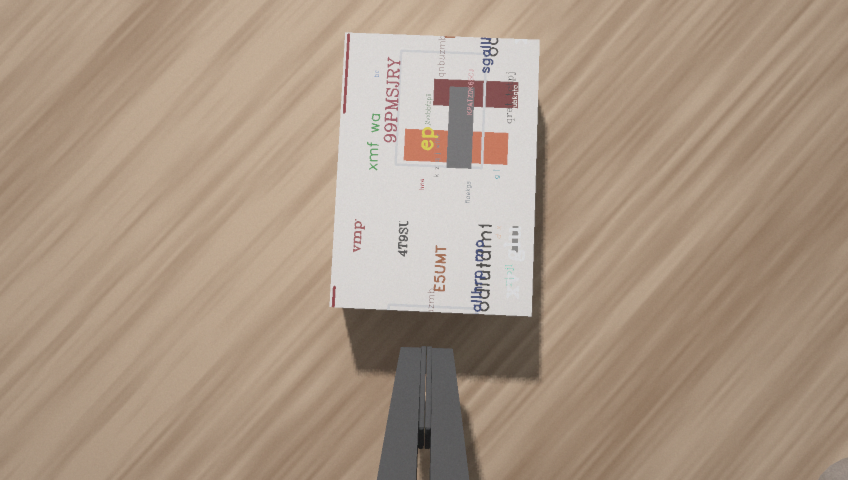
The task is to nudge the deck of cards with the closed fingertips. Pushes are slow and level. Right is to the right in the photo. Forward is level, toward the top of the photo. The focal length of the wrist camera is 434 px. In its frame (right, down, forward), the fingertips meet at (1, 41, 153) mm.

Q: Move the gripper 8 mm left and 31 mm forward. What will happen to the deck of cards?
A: It slides, and turns clockwise by about 5° (seen from above).
